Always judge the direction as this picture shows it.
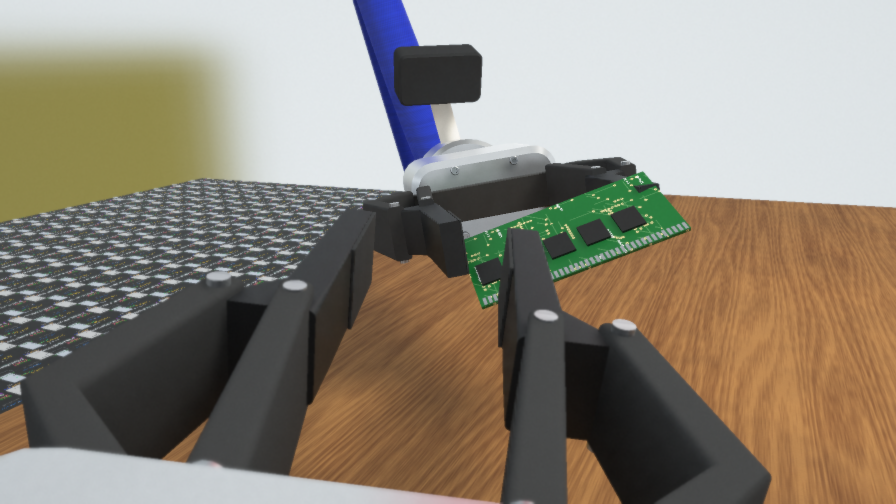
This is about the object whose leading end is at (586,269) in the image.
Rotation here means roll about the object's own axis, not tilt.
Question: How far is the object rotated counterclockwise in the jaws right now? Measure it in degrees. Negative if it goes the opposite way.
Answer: 13
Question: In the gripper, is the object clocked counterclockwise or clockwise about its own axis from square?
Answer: counterclockwise
